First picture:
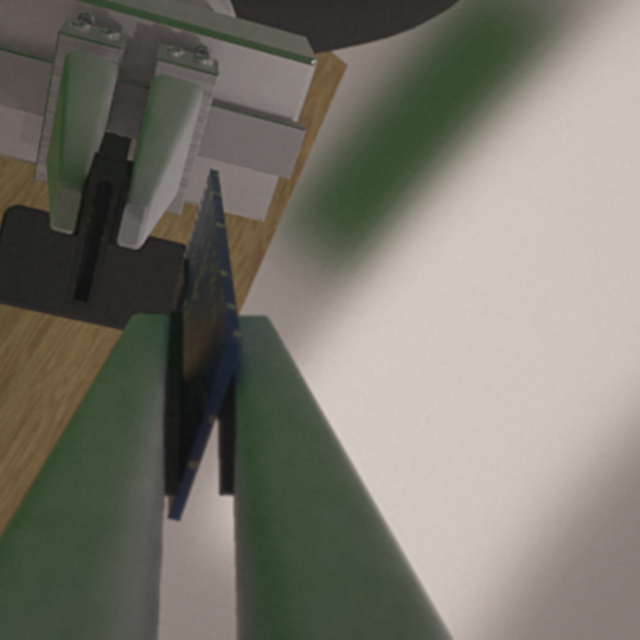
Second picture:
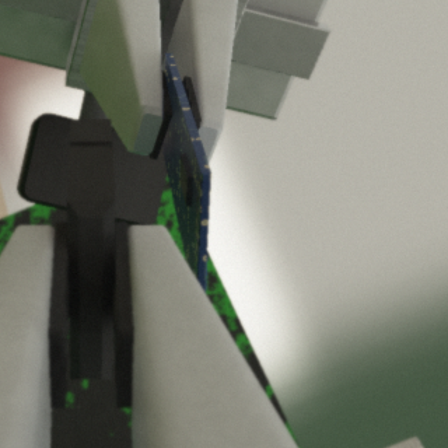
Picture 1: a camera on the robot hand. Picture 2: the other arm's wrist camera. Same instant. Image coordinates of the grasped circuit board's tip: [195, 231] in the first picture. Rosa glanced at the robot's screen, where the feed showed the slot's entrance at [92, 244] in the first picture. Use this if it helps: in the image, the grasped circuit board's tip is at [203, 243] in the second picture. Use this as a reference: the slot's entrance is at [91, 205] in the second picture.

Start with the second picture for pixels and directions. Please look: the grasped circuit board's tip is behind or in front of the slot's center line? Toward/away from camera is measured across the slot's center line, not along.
behind
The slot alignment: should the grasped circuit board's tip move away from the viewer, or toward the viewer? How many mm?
11 mm toward
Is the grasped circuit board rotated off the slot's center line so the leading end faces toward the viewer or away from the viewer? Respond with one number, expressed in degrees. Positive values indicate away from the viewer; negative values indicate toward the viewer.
-4
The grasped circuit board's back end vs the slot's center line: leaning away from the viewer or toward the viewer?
away
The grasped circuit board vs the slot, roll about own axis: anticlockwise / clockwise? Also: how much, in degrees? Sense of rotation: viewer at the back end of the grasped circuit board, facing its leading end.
1 degree clockwise
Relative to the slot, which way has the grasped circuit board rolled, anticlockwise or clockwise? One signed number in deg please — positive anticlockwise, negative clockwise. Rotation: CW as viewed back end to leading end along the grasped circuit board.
-1
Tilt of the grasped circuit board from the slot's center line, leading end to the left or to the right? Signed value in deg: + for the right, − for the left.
1
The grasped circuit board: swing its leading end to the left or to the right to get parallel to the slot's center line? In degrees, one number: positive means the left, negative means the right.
1
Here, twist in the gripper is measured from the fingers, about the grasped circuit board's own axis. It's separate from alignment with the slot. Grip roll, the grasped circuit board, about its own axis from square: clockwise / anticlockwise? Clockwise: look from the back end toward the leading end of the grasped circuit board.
clockwise
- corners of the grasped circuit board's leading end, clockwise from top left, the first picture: [210, 168], [218, 170], [181, 290], [173, 288]
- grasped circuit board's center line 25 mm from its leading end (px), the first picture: [197, 287]
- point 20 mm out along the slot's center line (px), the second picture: [91, 145]
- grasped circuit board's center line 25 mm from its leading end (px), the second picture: [186, 178]
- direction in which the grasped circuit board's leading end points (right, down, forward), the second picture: [0.00, 0.45, -0.89]
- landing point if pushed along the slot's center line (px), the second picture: [205, 250]
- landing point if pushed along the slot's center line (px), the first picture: [195, 227]
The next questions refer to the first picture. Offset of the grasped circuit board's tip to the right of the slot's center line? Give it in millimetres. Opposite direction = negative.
19
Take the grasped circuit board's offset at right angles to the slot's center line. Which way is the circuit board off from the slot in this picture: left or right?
right
